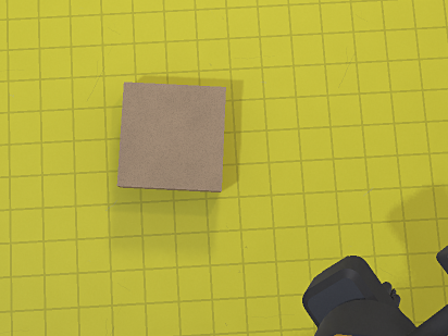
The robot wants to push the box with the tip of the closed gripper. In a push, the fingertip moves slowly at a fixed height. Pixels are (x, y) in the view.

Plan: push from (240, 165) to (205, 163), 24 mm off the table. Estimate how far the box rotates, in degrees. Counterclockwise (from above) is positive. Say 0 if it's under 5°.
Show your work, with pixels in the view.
In the view, it goes mostly left.
The center of mass is at (172, 138).
The push's line passes below the center of mass.
Pushing left, below the center of mass, turns it clockwise.
Answer: -13
